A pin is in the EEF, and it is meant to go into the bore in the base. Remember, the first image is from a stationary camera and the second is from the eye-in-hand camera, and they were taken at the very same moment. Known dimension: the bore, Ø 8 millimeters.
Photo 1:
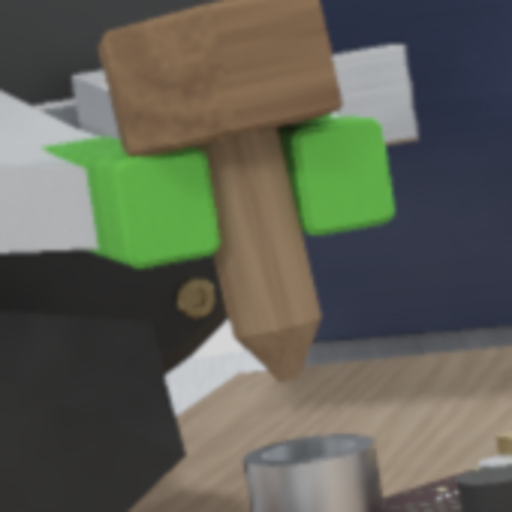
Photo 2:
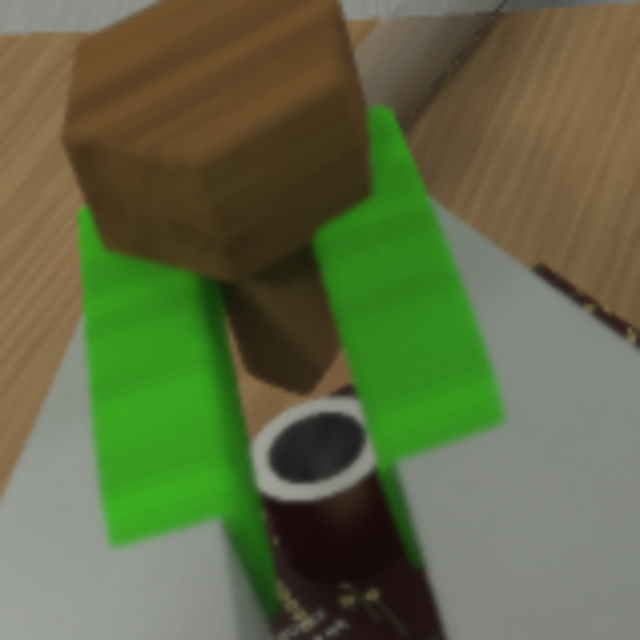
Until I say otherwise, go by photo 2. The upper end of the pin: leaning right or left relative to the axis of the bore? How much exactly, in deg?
right, 3°
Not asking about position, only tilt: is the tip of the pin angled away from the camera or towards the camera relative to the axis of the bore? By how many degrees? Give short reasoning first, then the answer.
Tip at (304, 387)
30 mm back along its center line: (208, 81)
If it were straight, that would be at (179, 67)
The difference has a component of 21.2 px towards the camera
At about 7.23 px/mm, that's 21.2 / 7.23 = 2.9 mm
Its upper end leans asin(2.9 / 30) = 6° that way, so its tip points away from the camera
So: away, 6°
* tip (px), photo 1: (289, 379)
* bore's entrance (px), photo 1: (308, 449)
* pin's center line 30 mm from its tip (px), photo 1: (208, 34)
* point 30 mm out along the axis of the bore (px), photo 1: (255, 101)
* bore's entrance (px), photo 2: (316, 447)
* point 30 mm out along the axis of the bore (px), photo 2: (198, 147)
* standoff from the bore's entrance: 6.2 mm
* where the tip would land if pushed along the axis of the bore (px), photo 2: (325, 442)
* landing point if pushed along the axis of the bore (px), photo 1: (300, 451)
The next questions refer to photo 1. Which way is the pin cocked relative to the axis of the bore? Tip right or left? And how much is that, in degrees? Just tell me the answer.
right, 5°
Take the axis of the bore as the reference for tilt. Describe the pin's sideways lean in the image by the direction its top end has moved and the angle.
Left, 5°
